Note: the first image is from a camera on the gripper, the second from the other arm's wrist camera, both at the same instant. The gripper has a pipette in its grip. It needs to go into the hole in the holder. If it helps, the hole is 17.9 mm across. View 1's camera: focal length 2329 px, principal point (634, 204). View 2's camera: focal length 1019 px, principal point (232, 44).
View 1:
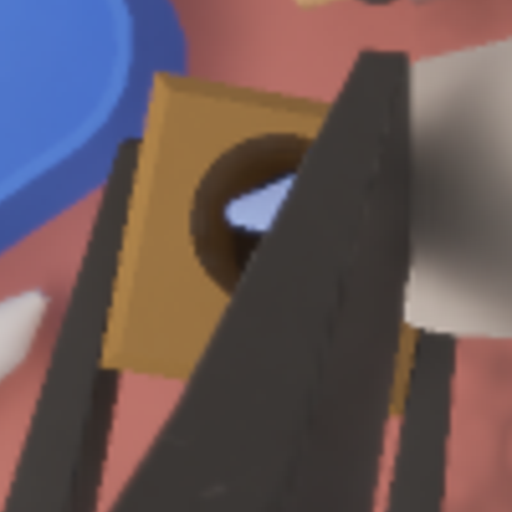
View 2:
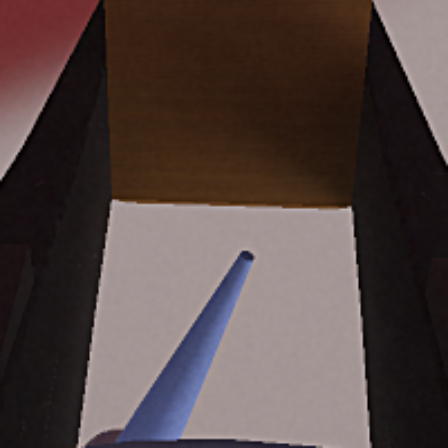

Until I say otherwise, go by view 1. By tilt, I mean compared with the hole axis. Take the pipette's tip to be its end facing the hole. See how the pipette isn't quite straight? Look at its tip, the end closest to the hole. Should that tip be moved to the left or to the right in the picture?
Right
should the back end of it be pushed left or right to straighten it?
left
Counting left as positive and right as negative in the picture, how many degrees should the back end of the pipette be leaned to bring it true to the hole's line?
20°
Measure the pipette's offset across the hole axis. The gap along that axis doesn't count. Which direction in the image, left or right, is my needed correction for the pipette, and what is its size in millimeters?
Right, 2.5 mm
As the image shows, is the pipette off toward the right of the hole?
No
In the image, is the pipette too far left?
Yes
